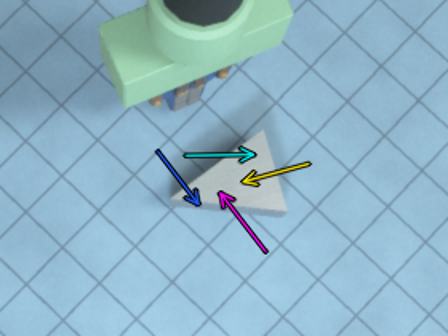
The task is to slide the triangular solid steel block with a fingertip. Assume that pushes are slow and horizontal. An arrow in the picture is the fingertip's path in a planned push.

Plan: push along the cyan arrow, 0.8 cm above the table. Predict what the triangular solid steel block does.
It slides, and turns clockwise by about 20° (seen from above).
